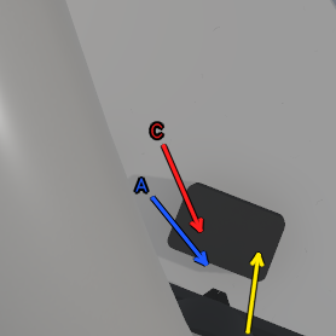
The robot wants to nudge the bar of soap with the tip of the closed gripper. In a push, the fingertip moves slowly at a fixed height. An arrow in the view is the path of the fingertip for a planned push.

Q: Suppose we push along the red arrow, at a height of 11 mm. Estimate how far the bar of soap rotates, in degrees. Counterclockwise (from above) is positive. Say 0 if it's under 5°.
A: 17
